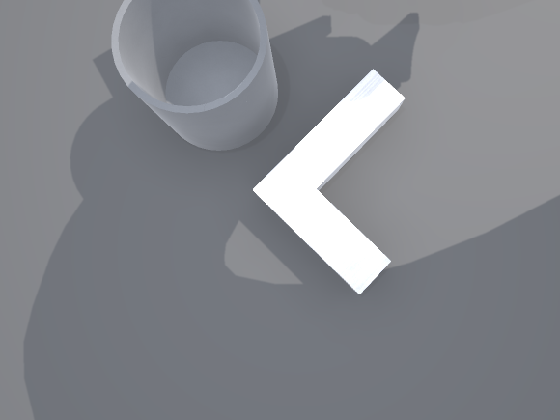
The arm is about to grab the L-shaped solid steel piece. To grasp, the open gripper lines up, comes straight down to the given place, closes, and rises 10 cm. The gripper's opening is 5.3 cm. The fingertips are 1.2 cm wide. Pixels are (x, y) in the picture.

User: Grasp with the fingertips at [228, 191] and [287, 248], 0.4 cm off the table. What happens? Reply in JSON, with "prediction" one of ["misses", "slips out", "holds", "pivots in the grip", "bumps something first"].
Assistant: {"prediction": "misses"}
